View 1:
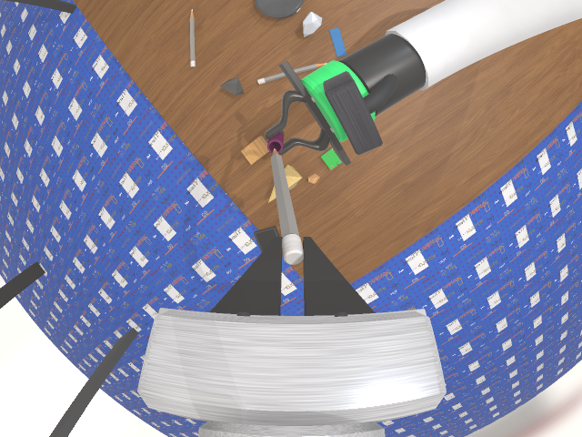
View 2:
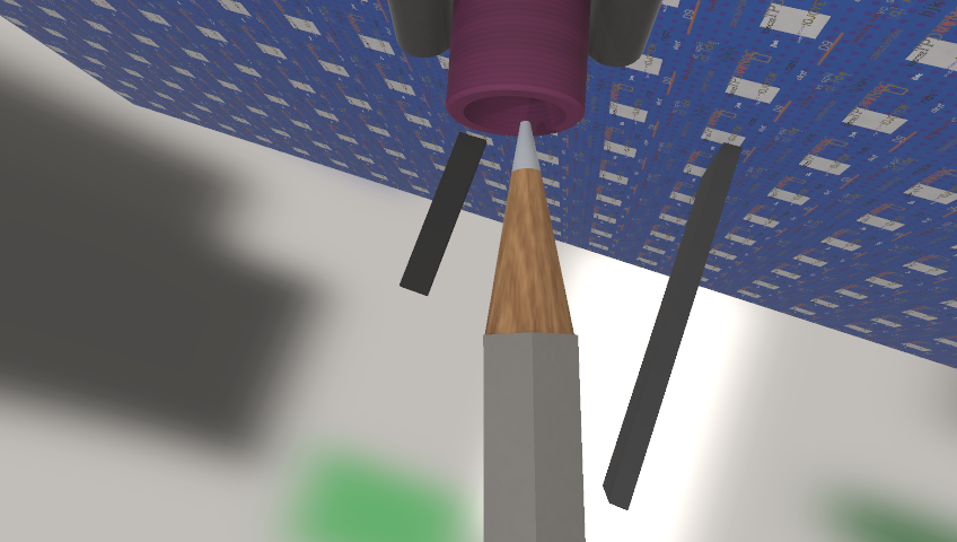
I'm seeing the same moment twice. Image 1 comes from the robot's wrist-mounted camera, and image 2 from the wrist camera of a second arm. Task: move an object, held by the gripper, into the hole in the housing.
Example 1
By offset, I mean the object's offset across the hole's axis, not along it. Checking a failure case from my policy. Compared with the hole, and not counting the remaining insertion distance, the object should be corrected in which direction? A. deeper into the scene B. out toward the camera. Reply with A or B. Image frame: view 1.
B
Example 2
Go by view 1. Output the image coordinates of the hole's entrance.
(275, 147)
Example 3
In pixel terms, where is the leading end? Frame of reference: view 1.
(274, 149)
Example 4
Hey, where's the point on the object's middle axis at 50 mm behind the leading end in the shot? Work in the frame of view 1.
(278, 174)
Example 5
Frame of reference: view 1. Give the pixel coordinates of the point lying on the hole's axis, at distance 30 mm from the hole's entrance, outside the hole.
(272, 160)
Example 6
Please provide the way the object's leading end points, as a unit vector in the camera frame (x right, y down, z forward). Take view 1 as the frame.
[-0.12, -0.60, 0.79]
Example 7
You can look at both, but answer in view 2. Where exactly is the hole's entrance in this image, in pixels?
(514, 115)
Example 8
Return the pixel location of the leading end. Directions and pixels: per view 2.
(525, 122)
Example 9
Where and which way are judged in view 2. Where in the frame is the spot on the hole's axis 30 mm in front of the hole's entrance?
(495, 408)
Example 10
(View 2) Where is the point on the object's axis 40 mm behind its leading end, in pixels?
(532, 524)
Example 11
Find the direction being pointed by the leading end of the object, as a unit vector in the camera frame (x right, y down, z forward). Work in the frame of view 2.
[0.00, -0.98, 0.21]
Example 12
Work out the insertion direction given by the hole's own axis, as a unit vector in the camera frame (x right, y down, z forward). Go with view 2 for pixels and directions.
[0.07, -0.99, 0.10]
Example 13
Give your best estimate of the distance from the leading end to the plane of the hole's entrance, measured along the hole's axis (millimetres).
0 mm
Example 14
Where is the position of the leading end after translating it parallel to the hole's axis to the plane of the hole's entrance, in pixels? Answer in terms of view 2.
(525, 121)
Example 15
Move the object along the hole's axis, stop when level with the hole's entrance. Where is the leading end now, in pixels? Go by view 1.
(274, 148)
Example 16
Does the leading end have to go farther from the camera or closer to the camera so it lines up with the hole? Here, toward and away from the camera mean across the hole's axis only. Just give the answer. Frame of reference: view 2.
Closer
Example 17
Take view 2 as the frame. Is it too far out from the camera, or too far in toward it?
Too far out from the camera, 1 mm.
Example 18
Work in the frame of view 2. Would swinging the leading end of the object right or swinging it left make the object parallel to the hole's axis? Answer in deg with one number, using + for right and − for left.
4
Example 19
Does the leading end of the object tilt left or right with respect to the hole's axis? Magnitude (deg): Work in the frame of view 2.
Left, 4 deg
